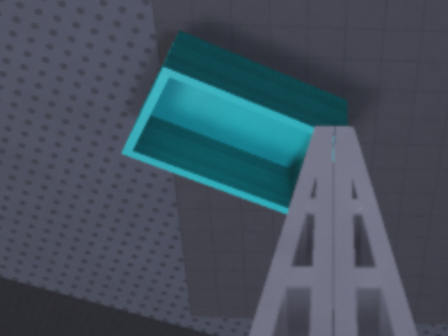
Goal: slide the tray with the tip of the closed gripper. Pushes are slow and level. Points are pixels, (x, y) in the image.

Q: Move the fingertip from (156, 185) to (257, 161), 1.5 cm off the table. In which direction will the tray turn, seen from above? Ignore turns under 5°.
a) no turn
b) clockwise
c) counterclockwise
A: c
